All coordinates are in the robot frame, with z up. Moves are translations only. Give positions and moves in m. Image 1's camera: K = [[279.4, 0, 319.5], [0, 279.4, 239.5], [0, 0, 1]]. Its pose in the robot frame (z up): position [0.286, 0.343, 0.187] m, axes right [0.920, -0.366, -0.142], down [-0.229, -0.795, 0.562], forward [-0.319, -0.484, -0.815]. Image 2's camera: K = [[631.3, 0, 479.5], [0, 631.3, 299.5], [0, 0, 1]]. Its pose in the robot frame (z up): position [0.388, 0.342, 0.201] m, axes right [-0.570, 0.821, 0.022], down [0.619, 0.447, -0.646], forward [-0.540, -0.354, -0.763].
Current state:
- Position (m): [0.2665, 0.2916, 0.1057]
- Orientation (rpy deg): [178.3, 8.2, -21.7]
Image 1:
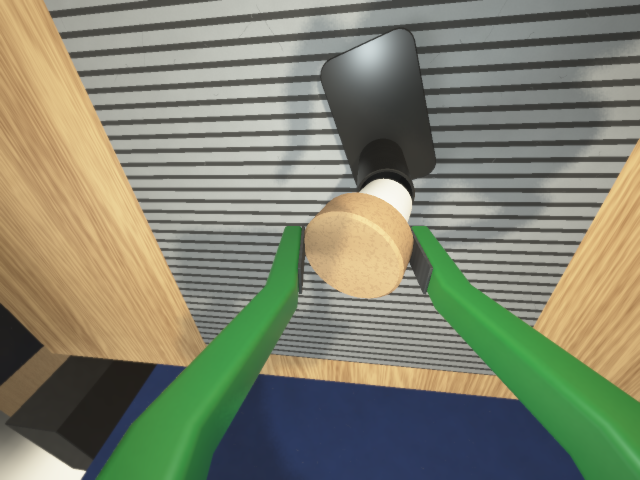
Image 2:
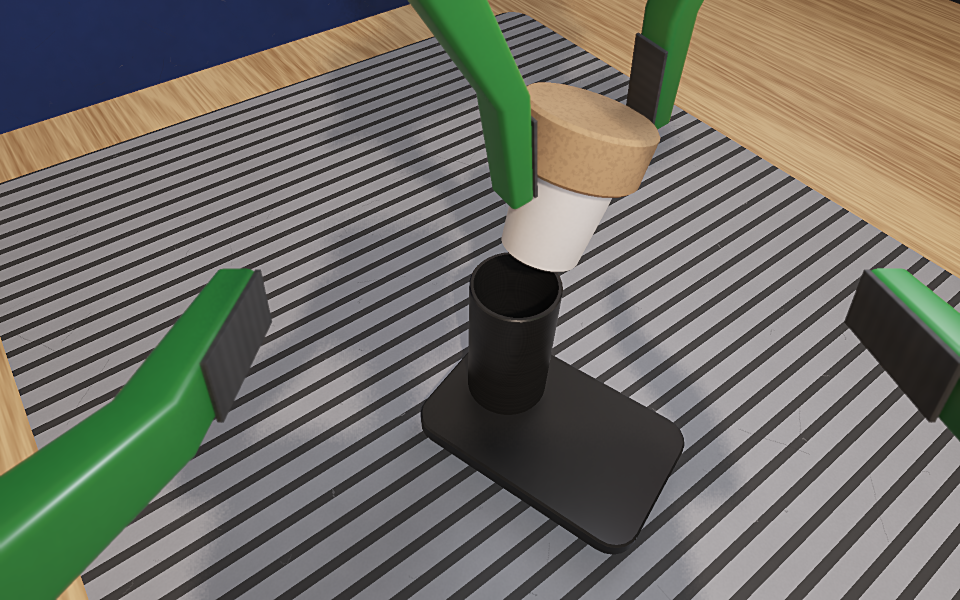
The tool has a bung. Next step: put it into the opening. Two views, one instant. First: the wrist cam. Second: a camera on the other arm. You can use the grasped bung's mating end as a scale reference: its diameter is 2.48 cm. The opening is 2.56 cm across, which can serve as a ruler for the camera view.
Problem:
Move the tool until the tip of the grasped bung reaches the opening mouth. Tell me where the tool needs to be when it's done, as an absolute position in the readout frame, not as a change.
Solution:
[0.2655, 0.2849, 0.0857]
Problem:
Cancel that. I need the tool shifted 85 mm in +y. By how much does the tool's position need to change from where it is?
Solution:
[0.0000, 0.0850, 0.0000]
